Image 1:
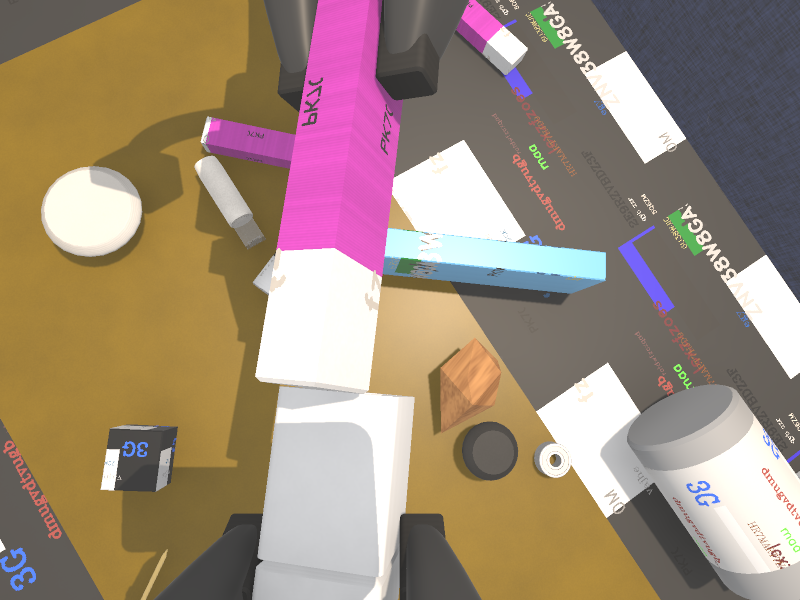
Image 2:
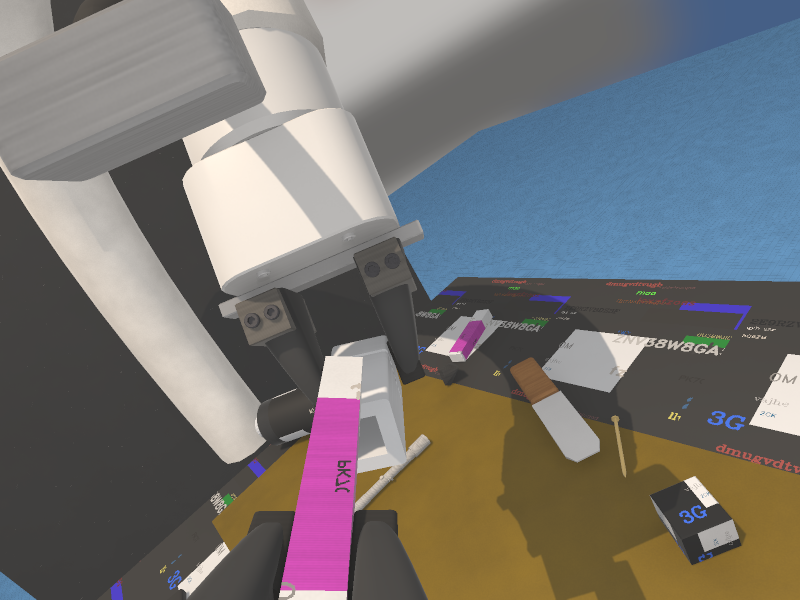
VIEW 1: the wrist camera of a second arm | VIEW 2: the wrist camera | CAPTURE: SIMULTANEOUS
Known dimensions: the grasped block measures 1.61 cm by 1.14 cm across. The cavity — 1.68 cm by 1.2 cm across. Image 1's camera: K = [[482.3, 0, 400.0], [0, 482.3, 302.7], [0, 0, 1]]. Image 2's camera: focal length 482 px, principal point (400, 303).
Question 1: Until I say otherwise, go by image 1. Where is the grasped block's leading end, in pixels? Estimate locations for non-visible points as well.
(314, 388)
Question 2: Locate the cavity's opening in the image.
(354, 392)
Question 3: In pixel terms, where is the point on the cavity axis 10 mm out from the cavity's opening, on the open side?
(358, 346)
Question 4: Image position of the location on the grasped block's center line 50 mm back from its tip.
(353, 116)
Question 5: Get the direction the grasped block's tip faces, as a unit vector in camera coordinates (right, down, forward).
[-0.11, 0.97, -0.21]
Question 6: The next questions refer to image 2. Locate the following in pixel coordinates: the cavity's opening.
(364, 438)
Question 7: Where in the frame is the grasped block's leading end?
(344, 376)
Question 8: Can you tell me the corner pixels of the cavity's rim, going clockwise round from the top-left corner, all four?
(340, 423), (375, 415), (387, 453), (354, 460)
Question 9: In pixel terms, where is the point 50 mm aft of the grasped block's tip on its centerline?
(328, 507)
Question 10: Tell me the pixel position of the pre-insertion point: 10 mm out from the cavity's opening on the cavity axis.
(363, 459)
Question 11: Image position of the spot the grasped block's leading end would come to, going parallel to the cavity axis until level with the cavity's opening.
(344, 376)
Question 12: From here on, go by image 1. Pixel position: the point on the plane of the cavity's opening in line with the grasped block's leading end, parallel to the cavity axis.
(314, 390)
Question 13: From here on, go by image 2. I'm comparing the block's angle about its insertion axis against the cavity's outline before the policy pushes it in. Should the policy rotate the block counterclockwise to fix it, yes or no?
Yes.
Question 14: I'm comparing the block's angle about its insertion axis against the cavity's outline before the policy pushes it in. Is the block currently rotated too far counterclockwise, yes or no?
No.
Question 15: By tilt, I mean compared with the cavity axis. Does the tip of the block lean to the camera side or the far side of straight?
It leans to the camera side, by 2.2°.
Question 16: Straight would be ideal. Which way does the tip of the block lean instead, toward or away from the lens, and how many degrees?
Toward the lens, 2.2°
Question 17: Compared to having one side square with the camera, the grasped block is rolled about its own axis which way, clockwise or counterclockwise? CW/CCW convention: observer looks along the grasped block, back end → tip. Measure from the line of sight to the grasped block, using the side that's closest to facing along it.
Counterclockwise
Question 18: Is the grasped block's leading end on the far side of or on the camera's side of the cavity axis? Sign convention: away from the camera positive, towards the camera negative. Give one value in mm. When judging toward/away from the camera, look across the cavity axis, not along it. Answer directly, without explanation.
-24
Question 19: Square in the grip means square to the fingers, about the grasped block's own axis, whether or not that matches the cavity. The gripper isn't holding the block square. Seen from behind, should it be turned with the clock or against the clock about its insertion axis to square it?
It should be turned against the clock.
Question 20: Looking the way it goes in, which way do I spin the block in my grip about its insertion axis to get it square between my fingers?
Counterclockwise
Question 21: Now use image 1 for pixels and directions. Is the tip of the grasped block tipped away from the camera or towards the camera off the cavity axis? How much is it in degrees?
Towards, 1.8°
